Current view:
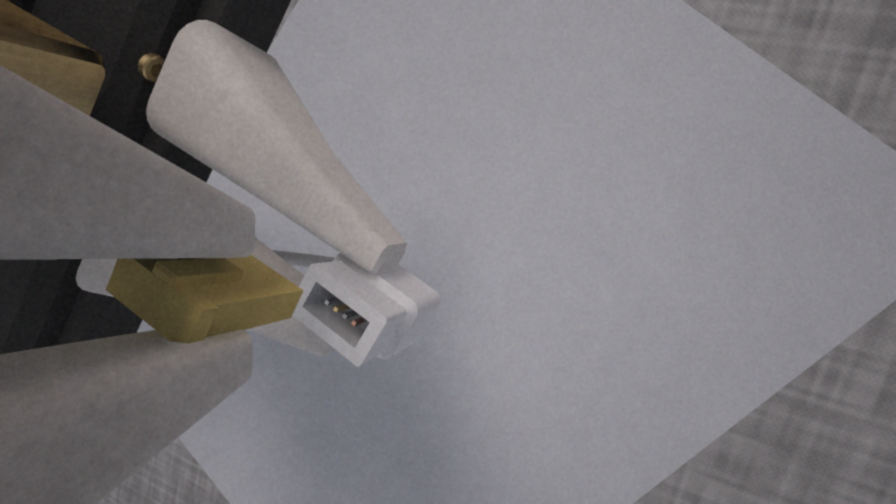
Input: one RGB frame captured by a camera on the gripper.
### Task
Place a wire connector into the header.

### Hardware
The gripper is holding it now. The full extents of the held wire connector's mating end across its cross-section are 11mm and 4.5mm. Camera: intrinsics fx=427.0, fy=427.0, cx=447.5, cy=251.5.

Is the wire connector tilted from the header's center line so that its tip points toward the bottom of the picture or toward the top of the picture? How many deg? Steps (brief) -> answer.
Tip at [269, 284]
10 mm back along its center line: [211, 291]
If it were straight, that would be at [212, 293]
The difference has a component of 1.4 px toward the top of the picture
At about 8.28 px/mm, that's 1.4 / 8.28 = 0.2 mm
Its rear end leans asin(0.2 / 10) = 1° that way, so its tip points toward the bottom of the picture
Final answer: 1 degree down

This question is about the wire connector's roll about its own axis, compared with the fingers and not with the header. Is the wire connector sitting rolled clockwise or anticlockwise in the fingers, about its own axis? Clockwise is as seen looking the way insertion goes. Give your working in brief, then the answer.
Across its tip, its midline runs from [263, 297] to [276, 270]
Square in the fingers, that would run from [269, 299] to [269, 268]
So it's rolled about 28° clockwise
Final answer: clockwise

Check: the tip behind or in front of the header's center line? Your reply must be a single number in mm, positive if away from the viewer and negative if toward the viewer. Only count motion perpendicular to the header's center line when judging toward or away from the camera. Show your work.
Tip at [269, 284], header at [335, 314]
Gap along the axis ≈ 10.3 mm
Pushed straight in, it lands at [312, 277]
Its miss has a component of 13.7 px away from the viewer
Scale that way ≈ 5.25 px/mm
Offset = 13.7 / 5.25 = 2.6 mm
Final answer: 2.6

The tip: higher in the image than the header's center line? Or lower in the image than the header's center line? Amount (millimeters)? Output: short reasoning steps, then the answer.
Tip at [269, 284], header at [335, 314]
Gap along the axis ≈ 10.3 mm
Pushed straight in, it lands at [312, 277]
Its miss has a component of 41.1 px toward the top of the picture
Scale that way ≈ 6.08 px/mm
Offset = 41.1 / 6.08 = 6.8 mm
Final answer: 6.8 mm higher

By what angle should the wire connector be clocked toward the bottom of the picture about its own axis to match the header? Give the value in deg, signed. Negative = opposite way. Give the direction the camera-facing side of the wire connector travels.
4

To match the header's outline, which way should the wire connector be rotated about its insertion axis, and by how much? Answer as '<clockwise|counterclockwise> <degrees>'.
clockwise 4

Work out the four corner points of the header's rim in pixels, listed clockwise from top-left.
[316, 281], [369, 322], [354, 348], [302, 306]

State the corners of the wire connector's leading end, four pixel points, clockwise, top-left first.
[248, 251], [305, 290], [292, 317], [236, 278]

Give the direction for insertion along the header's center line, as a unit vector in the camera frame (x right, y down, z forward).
[0.30, -0.04, 0.95]

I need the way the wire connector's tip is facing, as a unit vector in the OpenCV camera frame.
[0.30, -0.02, 0.95]

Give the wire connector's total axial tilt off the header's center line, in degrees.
1
